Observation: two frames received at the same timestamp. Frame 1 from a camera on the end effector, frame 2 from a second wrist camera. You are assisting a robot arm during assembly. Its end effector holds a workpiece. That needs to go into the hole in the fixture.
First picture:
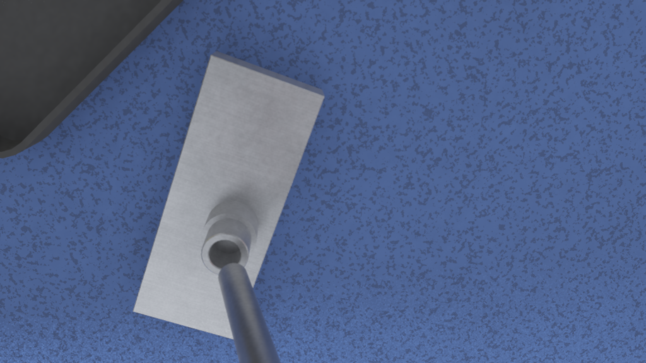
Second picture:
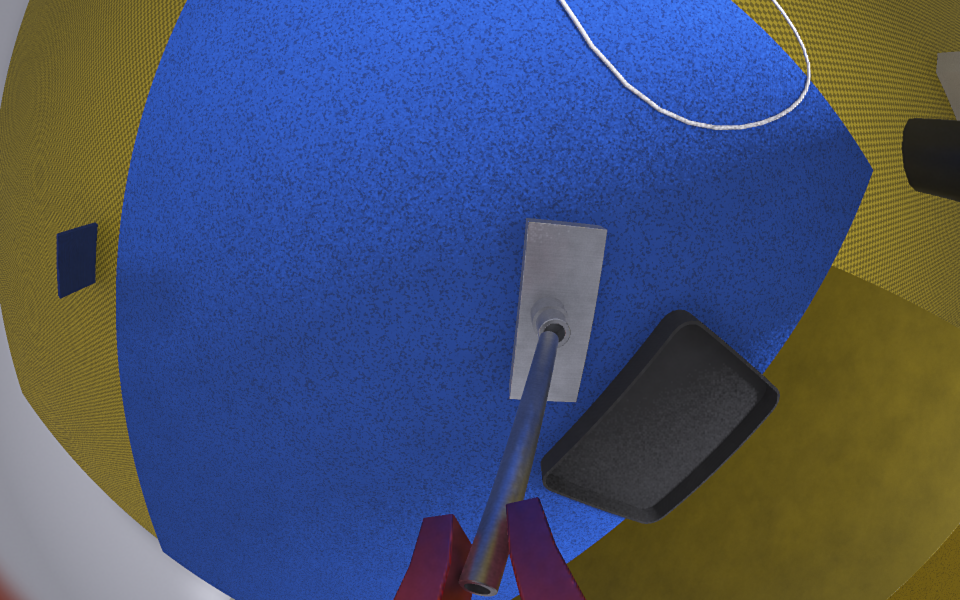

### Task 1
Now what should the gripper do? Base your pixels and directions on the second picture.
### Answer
Swing the workpiece's tail end 14° right, pivoting on its tip. Shift the workpiece 3.7 mm right and 3.0 mm away from the camera. Then guide it straight in.
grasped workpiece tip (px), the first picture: (232, 276)
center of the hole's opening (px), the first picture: (224, 255)
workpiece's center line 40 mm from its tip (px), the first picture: (253, 341)
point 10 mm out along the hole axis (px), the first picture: (221, 268)
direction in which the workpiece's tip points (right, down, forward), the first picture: [-0.30, -0.28, 0.91]
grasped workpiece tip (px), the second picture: (548, 340)
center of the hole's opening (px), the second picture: (554, 334)
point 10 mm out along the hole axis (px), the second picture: (557, 342)
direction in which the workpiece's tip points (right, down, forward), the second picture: [0.28, -0.40, 0.87]
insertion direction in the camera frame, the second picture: [0.05, -0.34, 0.94]
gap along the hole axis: 10.7 mm
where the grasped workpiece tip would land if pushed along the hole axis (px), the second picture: (546, 330)
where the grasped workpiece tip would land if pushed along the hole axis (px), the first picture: (235, 262)
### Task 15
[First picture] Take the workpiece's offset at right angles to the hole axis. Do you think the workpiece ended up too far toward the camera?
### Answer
No
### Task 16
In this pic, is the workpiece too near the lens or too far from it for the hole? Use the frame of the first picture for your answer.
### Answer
Too far
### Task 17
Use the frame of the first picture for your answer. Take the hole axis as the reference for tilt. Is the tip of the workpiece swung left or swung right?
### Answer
It's swung left.
